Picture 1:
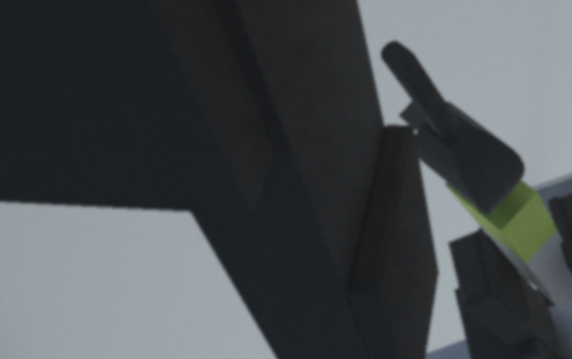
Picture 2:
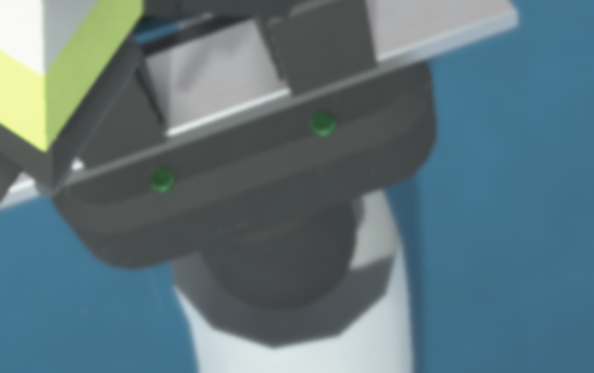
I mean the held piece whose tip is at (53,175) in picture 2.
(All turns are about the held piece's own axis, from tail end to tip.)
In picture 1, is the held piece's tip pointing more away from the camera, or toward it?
Toward
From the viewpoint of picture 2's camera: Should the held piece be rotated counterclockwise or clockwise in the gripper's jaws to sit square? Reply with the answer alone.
Counterclockwise
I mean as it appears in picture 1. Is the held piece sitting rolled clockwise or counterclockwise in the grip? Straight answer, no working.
Counterclockwise
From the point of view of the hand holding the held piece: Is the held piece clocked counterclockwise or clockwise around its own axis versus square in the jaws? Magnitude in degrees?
Clockwise, 31°
